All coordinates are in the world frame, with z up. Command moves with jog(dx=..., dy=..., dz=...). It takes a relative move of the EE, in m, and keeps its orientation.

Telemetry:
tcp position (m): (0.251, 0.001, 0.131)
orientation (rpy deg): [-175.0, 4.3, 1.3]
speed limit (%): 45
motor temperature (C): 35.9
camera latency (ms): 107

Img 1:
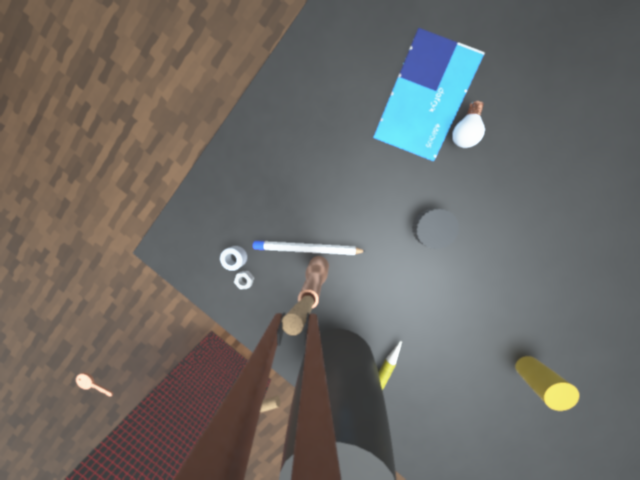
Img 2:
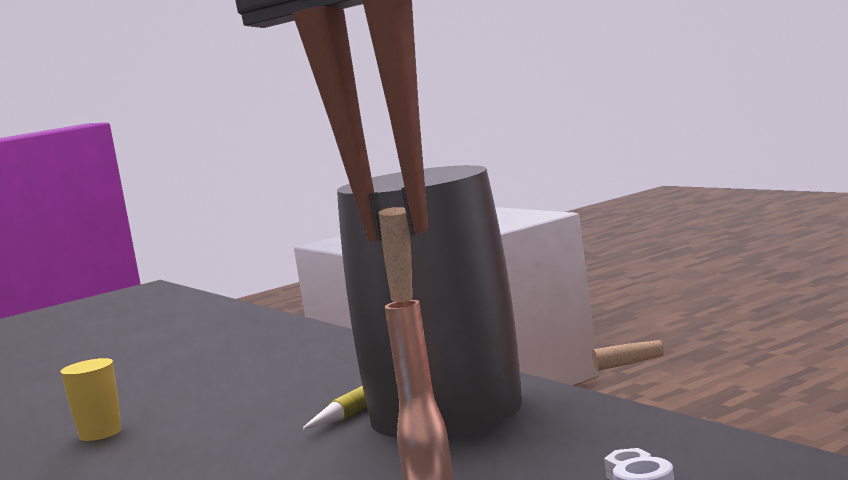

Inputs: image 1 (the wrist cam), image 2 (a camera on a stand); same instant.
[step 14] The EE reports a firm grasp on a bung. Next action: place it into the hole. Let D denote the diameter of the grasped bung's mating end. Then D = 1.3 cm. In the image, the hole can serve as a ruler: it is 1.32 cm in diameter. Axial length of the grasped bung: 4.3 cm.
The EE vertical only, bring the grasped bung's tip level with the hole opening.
jog(dx=0.000, dy=0.000, dz=-0.003)
